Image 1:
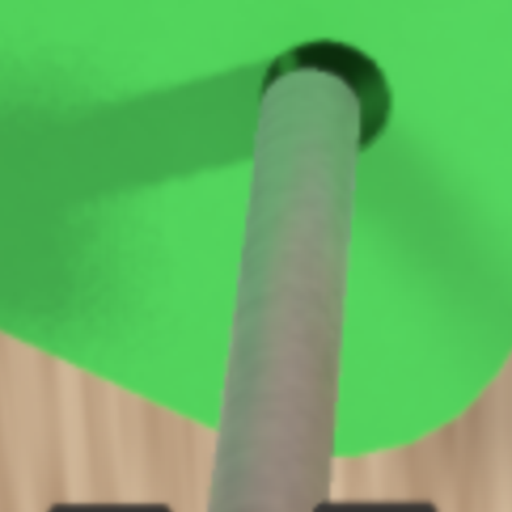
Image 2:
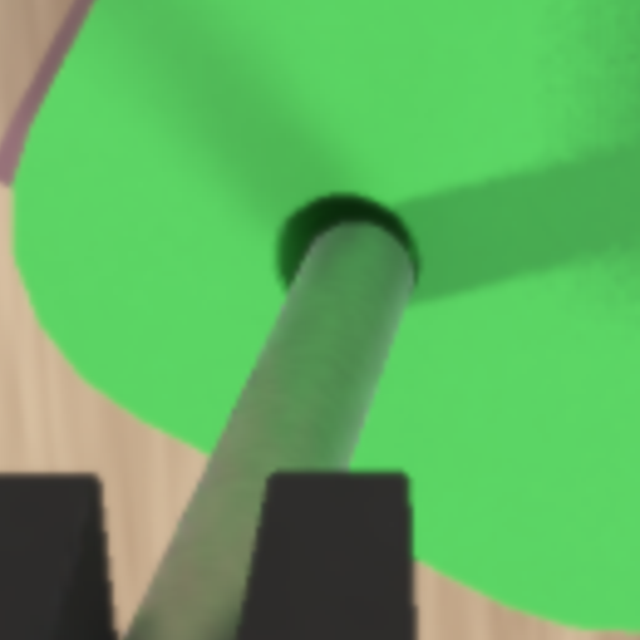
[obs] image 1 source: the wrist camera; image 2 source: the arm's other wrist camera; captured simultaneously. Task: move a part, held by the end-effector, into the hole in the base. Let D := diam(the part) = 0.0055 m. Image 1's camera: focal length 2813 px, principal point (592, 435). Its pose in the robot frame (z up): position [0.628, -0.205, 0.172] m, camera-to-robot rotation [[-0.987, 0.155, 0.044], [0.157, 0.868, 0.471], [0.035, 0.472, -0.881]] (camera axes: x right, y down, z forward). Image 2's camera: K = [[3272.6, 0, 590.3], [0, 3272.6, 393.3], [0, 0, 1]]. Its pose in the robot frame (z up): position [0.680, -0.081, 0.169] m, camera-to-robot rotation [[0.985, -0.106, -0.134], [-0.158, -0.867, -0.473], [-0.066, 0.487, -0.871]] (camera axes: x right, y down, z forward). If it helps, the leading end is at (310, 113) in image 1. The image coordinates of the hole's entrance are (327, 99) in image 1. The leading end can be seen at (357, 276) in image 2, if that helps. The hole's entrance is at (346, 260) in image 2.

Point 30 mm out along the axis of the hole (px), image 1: (273, 378)
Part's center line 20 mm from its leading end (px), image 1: (287, 330)
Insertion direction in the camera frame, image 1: [0.00, -0.53, 0.85]
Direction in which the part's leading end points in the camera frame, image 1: [-0.02, -0.62, 0.78]
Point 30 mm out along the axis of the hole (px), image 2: (276, 544)
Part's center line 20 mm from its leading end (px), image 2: (302, 409)
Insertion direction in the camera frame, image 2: [0.03, -0.43, 0.90]
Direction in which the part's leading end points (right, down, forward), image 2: [0.05, -0.32, 0.95]
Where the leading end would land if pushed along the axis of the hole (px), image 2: (361, 262)
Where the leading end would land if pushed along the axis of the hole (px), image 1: (313, 98)
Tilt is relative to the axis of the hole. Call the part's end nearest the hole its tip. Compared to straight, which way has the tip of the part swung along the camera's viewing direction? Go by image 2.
Away from the camera
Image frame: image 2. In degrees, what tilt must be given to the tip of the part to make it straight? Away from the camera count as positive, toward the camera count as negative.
-6°
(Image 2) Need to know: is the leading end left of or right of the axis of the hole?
Right
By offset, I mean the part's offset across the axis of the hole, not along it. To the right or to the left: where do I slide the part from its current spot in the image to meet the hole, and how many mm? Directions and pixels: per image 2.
To the left, 0.7 mm
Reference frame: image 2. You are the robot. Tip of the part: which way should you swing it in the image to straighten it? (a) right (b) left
b
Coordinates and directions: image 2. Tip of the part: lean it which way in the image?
Left
